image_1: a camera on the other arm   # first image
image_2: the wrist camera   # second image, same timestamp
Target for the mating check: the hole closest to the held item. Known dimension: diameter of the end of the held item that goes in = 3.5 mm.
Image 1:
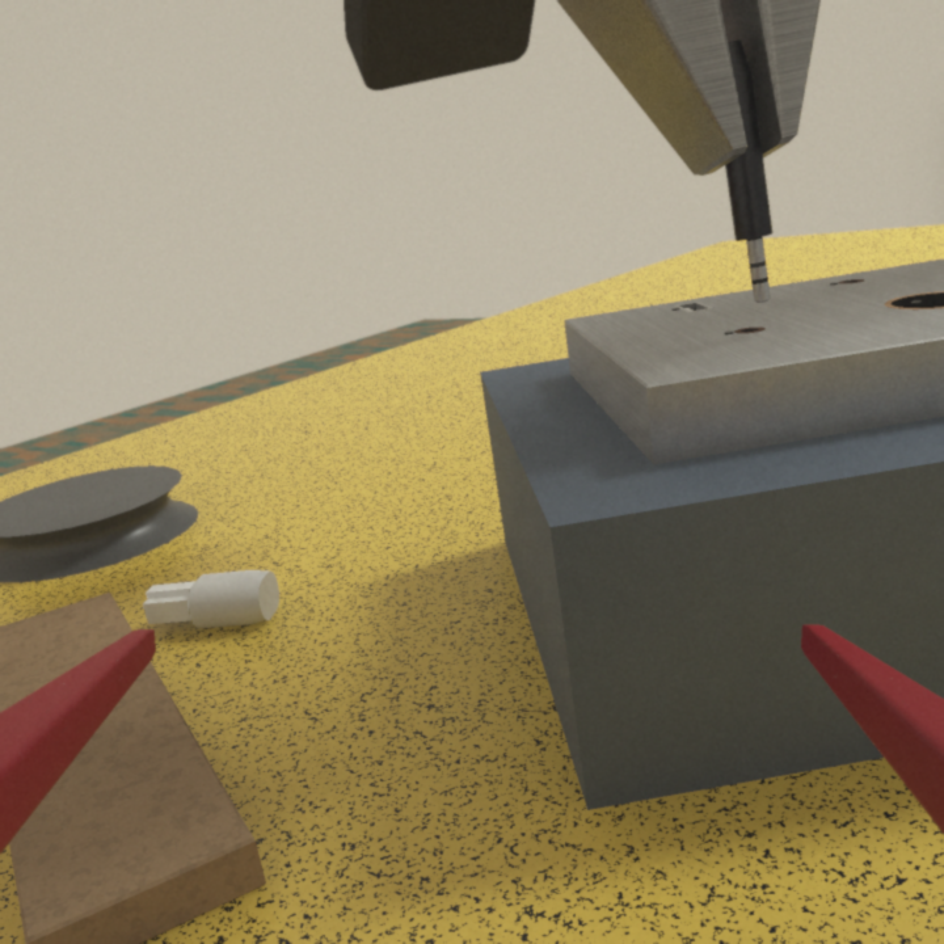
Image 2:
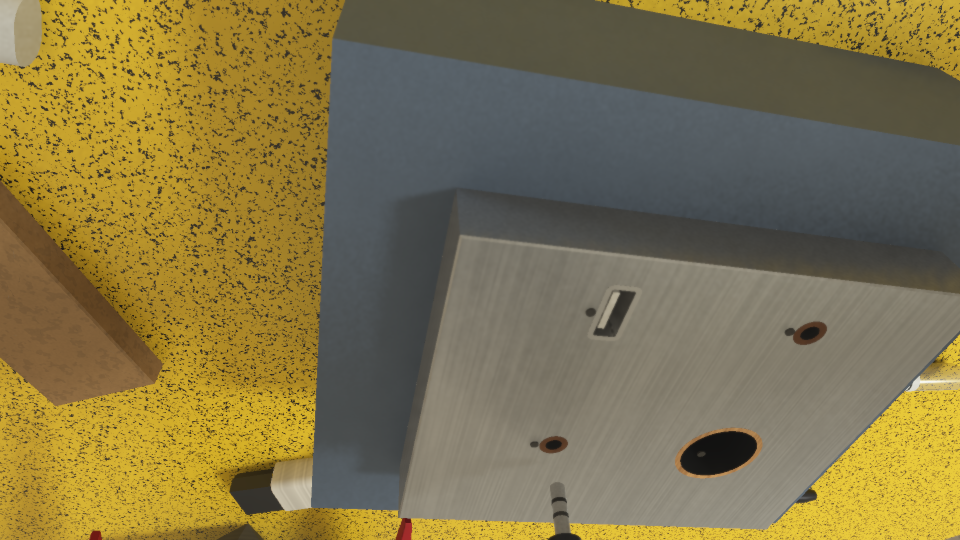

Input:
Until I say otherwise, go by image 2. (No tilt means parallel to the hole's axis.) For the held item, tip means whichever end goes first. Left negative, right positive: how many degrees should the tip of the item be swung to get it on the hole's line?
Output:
-3°
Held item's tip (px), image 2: (556, 484)
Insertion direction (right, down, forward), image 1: [0.15, 0.94, 0.30]
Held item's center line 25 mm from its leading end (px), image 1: (747, 184)
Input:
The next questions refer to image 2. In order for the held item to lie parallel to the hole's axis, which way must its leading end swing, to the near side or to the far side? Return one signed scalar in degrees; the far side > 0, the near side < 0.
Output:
-3
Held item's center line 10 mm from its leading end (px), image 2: (561, 524)
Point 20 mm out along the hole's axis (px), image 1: (744, 240)
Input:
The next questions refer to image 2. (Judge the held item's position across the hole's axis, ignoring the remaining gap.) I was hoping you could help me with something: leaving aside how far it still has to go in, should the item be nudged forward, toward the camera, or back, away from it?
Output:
forward
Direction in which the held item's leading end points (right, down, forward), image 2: [-0.01, -0.61, 0.79]
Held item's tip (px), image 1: (762, 301)
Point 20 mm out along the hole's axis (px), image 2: (569, 525)
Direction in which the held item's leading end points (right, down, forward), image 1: [0.21, 0.93, 0.28]
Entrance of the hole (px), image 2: (553, 444)
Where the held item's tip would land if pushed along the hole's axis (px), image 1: (764, 333)
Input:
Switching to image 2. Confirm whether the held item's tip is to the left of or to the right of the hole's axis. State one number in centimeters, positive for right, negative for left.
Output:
-0.1
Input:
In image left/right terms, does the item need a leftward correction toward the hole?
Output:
No
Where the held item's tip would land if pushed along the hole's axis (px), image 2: (552, 458)
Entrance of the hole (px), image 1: (749, 330)
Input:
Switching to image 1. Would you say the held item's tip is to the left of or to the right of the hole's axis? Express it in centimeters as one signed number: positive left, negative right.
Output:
-0.3
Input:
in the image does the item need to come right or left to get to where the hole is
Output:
left
